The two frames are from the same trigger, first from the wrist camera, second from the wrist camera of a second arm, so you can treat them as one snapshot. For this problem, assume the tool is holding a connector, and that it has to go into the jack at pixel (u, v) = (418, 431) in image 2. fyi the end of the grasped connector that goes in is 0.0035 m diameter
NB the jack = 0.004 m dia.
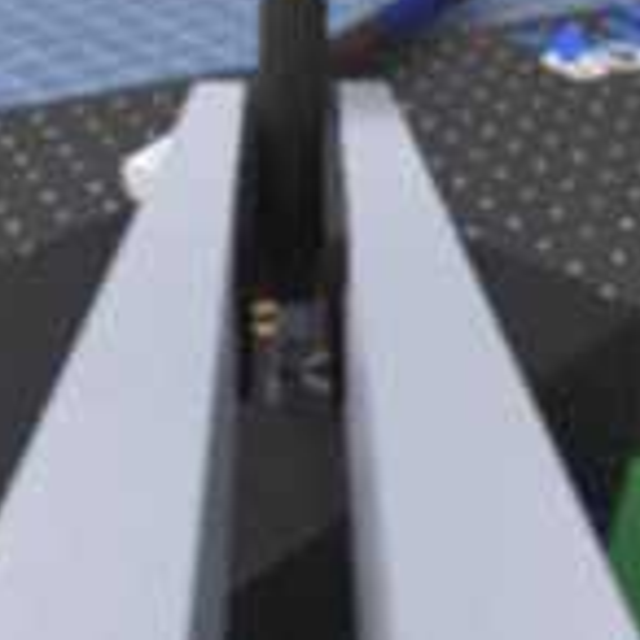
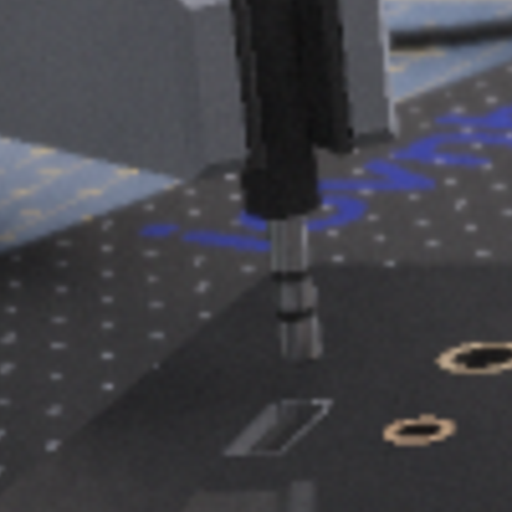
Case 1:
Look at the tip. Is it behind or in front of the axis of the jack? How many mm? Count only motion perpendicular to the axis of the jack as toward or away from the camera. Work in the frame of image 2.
Behind, 17.6 mm
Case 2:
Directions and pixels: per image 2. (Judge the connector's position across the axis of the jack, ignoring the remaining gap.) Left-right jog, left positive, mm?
-9.2 mm
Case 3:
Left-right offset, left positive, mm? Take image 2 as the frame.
9.2 mm
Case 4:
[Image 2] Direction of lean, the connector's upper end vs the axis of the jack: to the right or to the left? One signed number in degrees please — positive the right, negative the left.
-1
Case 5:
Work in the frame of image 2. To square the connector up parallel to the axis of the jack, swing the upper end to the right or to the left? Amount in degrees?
Right, 1°
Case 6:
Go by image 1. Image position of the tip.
(286, 403)
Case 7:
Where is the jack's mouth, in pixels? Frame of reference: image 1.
(270, 318)
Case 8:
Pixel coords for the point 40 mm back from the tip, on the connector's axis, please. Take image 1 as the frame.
(293, 58)
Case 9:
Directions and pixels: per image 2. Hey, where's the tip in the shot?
(303, 360)
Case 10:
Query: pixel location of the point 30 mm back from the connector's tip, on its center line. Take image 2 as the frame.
(259, 26)
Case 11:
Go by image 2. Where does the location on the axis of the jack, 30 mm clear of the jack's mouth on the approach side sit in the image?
(381, 76)
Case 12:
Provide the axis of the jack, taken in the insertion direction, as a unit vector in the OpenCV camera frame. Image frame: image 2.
[0.10, 0.93, 0.34]
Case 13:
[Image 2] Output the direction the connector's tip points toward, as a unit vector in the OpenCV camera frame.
[0.11, 0.93, 0.34]
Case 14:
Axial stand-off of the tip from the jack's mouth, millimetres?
1.5 mm
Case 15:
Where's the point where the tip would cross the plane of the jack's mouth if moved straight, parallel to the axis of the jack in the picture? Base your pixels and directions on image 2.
(305, 376)
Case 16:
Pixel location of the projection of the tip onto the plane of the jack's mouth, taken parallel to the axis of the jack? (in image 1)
(286, 414)
